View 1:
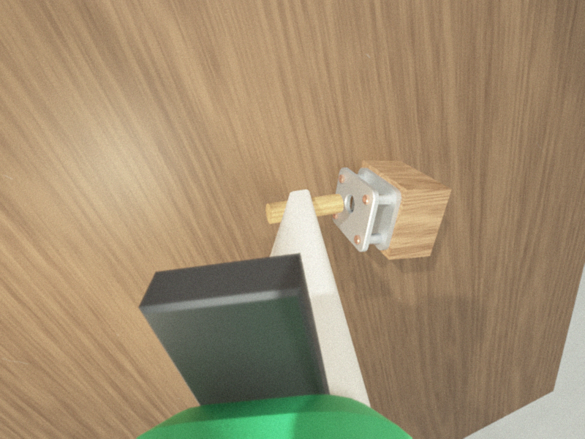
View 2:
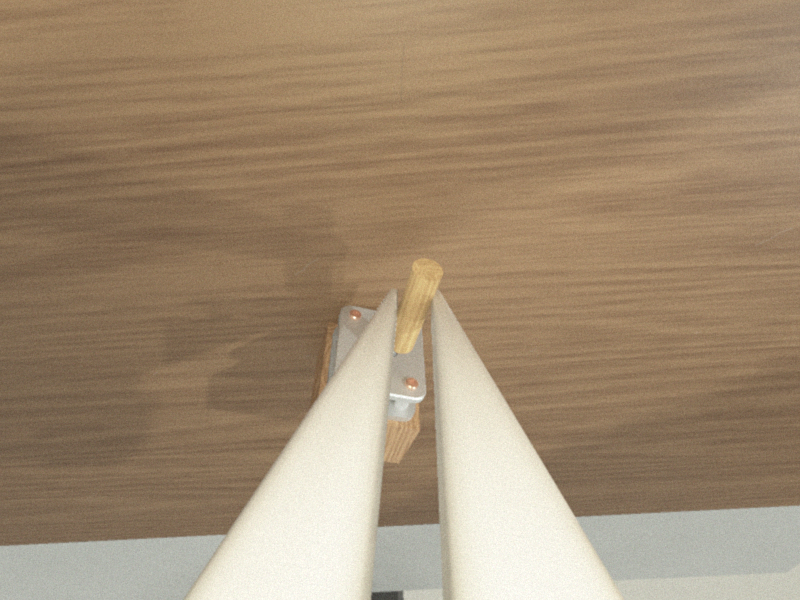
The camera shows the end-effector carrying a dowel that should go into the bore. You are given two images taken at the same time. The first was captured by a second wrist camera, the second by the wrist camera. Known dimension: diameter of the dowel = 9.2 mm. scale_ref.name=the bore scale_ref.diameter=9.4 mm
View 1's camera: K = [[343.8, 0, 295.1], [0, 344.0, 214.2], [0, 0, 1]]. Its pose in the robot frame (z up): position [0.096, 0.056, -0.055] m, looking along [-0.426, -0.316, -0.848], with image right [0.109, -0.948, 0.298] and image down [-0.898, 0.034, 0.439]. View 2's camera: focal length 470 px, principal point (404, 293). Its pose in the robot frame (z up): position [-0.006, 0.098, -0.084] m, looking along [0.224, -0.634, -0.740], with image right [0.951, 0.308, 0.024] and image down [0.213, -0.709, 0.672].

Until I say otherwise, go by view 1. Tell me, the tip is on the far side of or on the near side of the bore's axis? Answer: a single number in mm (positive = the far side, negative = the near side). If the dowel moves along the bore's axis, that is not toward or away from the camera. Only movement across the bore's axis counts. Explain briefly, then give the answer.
View 1: tip at (338, 203), bore at (349, 204)
View 2: tip at (400, 342), bore at (385, 346)
Let g be the gap along the axis, d the offset away from view 1's camera, and s the offset downward in view 1
s ≈ -0.5 mm
In view 1 it looks 5.0 mm out along the axis: 0.89 g + 0.46 d = 5.0
In view 2 it looks 4.2 mm across the axis (right is positive): -0.68 d - 0.74 s = 4.2
Solving: g = 8.5 mm, d = -5.6 mm
Answer: -5.6
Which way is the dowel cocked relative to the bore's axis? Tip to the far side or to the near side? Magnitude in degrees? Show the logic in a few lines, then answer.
If it were straight, the dowel would be seen about 64° from end-on
It's seen about 63° from end-on
Its tail end leans 64 - 63 = 1° to the near side, so its tip points to the far side
Answer: Far side, 1°
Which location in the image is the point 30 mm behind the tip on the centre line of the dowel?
(279, 212)
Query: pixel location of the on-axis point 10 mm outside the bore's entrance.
(331, 204)
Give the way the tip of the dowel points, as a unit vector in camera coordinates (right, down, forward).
[0.93, -0.14, 0.34]
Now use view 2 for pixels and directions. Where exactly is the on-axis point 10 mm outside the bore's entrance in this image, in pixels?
(393, 327)
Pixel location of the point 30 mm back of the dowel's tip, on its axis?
(423, 281)
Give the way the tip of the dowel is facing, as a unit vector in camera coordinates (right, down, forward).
[-0.23, 0.67, 0.70]
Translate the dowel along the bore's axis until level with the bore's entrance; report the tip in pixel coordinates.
(393, 358)
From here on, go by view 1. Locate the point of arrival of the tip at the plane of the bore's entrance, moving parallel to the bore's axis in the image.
(354, 202)
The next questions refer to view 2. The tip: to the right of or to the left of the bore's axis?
Right
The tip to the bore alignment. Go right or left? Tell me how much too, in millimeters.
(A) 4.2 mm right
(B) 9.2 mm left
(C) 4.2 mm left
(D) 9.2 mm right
C
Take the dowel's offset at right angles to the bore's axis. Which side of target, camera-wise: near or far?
Near.
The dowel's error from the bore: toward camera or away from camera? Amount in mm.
Toward camera, 3.7 mm.
